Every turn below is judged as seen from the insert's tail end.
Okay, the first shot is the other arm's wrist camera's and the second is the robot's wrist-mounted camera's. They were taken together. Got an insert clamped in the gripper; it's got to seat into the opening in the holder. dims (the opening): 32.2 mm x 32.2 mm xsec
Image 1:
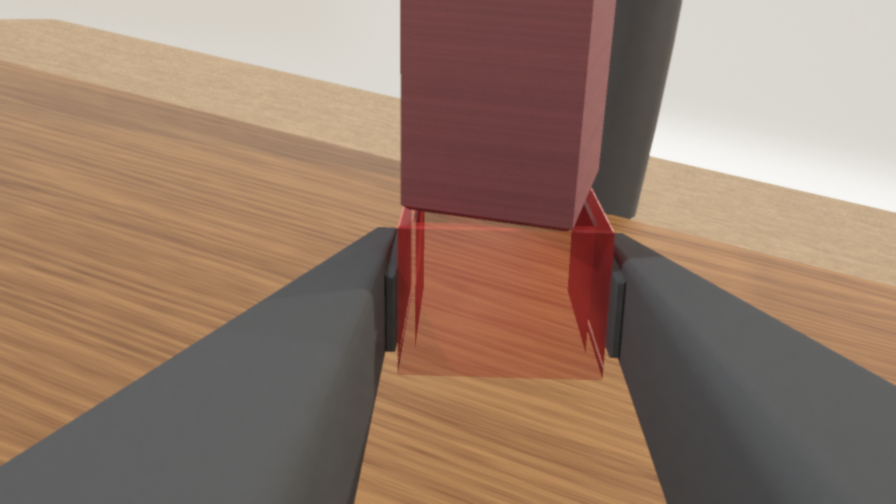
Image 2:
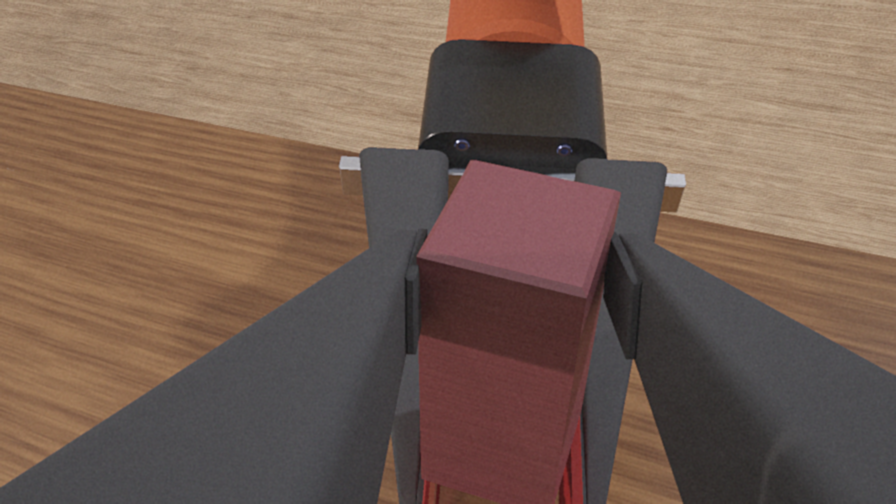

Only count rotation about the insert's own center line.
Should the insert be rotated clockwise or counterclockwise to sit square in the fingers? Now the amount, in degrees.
counterclockwise, 17 degrees
